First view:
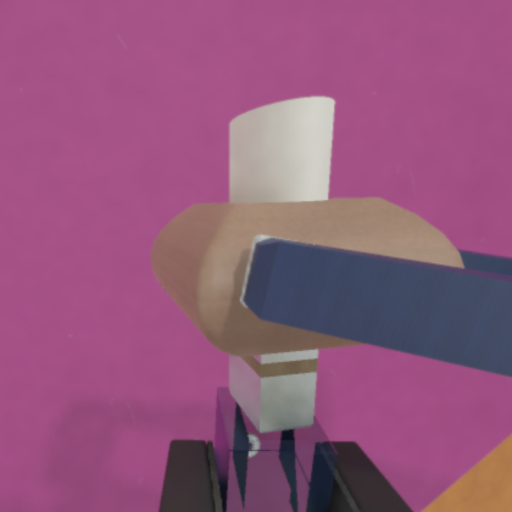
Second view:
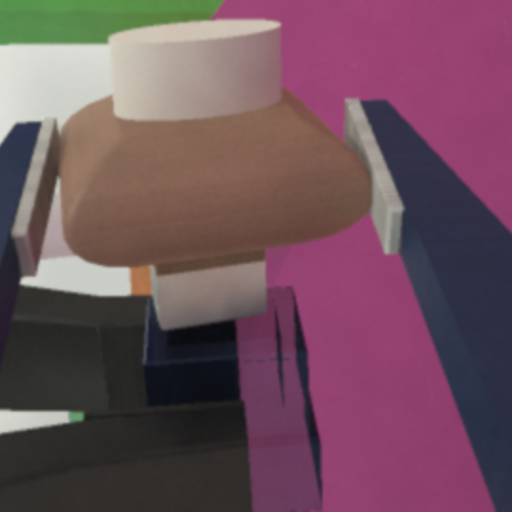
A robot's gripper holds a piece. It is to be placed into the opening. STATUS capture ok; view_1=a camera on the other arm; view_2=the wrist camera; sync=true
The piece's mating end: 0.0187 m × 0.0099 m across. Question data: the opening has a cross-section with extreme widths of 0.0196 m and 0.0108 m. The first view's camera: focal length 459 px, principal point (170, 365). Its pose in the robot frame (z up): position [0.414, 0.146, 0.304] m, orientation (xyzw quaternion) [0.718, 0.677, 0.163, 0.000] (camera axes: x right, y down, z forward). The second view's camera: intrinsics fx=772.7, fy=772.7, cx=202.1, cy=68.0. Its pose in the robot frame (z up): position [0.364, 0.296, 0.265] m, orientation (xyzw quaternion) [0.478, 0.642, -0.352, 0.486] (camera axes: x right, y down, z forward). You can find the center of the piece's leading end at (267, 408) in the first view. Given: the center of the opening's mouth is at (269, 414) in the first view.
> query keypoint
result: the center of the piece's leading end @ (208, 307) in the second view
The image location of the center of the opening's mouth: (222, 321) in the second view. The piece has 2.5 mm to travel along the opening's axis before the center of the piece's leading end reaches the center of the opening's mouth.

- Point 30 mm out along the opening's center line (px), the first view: (283, 264)
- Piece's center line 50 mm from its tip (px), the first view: (276, 120)
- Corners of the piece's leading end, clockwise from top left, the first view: (230, 393), (273, 389), (310, 426), (259, 432)
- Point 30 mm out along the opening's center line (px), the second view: (211, 169)
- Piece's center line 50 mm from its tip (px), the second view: (196, 34)
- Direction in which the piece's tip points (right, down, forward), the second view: [0.04, 0.96, 0.28]
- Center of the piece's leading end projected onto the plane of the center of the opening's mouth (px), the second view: (209, 319)
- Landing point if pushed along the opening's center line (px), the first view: (266, 420)
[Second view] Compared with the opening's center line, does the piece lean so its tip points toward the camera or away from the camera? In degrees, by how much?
Toward, 3 degrees
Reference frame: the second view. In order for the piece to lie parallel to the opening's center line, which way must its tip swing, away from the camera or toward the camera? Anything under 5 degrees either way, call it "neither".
neither
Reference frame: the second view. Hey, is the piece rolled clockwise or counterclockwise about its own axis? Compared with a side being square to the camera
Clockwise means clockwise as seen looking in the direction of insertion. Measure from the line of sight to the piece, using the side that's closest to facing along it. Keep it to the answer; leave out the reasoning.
Counterclockwise
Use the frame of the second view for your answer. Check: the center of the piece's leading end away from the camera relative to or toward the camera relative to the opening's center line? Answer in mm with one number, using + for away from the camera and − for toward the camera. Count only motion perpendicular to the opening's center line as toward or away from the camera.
1
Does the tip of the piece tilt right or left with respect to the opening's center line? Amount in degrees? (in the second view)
Left, 2 degrees
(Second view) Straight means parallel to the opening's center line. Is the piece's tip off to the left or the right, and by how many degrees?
The left, 2°
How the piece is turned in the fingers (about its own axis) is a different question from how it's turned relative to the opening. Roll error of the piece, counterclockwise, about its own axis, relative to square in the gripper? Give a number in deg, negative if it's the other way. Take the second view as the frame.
10
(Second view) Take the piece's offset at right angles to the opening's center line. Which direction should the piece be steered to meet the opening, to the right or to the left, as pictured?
It should be steered to the right.
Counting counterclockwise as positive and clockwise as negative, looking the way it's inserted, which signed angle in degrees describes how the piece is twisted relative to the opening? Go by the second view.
10°
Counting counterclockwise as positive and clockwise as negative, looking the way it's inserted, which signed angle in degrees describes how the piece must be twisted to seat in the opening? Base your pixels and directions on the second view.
-10°
